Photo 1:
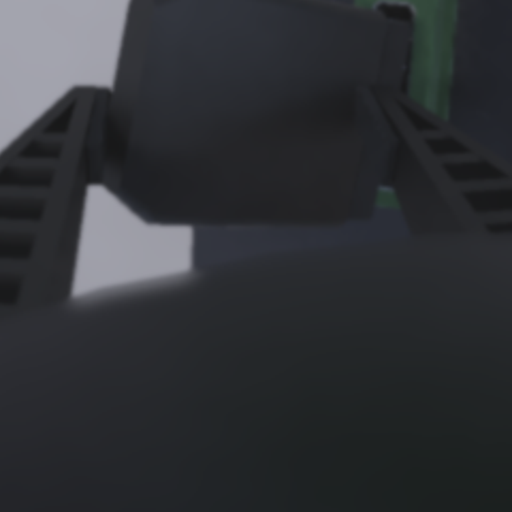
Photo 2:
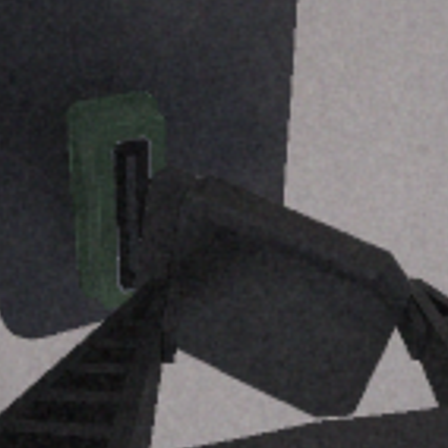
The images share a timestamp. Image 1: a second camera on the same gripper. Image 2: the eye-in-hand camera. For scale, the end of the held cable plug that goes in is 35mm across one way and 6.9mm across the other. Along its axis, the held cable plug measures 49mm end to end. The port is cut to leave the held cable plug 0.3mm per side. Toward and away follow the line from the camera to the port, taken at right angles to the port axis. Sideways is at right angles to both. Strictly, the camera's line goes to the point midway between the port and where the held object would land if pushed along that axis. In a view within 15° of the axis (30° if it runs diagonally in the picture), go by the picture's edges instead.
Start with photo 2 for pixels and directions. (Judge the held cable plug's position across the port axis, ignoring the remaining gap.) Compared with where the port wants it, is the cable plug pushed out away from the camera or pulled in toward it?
Pulled in
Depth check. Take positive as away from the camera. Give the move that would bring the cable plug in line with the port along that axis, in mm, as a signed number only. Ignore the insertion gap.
+2
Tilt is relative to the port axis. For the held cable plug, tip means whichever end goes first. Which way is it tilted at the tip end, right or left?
left
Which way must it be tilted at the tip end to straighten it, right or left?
right
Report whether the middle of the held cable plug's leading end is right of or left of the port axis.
left
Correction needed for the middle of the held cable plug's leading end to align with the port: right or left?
right
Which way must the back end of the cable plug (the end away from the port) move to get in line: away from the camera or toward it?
Toward it
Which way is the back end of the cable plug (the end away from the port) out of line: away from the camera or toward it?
Away from the camera
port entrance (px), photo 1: (387, 97)
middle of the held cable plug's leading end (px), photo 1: (380, 120)
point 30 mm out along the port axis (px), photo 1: (333, 136)
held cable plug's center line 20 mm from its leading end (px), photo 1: (288, 111)
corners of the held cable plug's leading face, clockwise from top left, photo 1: (387, 19), (414, 23), (372, 222), (347, 211)
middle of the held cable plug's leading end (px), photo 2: (148, 244)
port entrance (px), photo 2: (133, 218)
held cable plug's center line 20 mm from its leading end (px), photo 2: (239, 288)
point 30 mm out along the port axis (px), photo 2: (203, 292)
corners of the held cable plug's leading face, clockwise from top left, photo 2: (149, 176), (170, 161), (147, 299), (129, 317)
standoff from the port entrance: 12 mm
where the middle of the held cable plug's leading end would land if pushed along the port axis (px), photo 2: (122, 216)
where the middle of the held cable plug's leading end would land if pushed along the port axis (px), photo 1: (399, 105)
